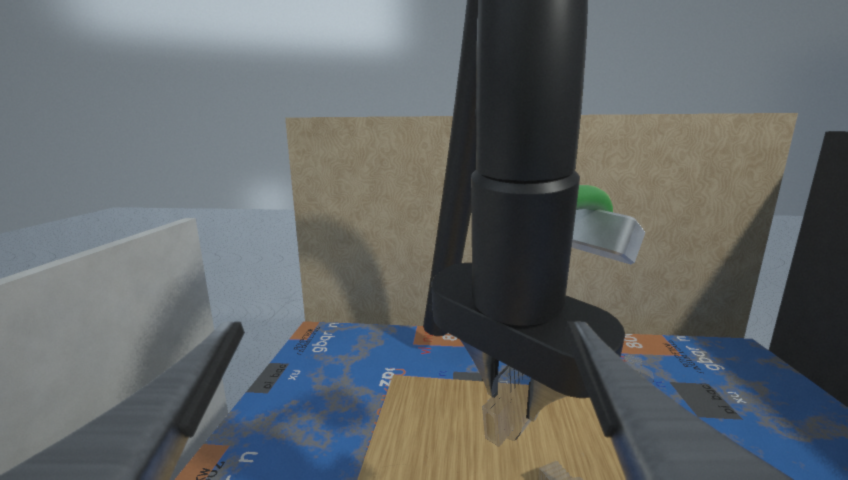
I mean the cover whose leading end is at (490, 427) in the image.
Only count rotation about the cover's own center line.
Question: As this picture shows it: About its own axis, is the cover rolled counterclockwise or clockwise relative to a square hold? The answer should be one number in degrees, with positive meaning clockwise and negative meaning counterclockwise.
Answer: -5.4

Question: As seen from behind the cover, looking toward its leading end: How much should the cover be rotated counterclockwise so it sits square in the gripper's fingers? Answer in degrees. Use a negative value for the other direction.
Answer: 5.4
